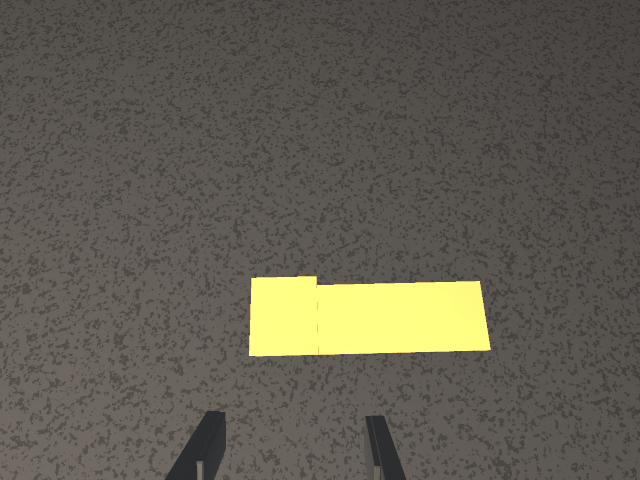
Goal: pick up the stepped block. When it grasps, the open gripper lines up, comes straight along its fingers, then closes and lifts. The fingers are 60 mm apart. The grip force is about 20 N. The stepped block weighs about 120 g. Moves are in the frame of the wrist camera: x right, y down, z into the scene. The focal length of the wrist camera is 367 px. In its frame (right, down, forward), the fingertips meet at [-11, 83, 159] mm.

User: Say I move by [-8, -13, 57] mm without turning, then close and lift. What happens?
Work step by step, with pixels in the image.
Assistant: Open fingertips: [236, 358] and [338, 361]
Their height above the table: 19 mm
Way in: clear.
The fingers overlap it by 15 mm from their tips.
Width at the pads: 36 mm
Once gripped, the pads press on it head-on.
Weight: about 120 g
Center of mass: [346, 318]
The pads can hold that.
Answer: It's held firmly, and lifts cleanly.

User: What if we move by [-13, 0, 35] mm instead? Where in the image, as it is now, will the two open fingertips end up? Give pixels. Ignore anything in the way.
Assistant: [217, 395] and [330, 398]

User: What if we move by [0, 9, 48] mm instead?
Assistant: [247, 401] and [353, 404]

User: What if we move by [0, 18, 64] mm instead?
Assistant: [252, 406] and [350, 408]

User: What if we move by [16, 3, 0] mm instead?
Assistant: [262, 437] and [400, 441]
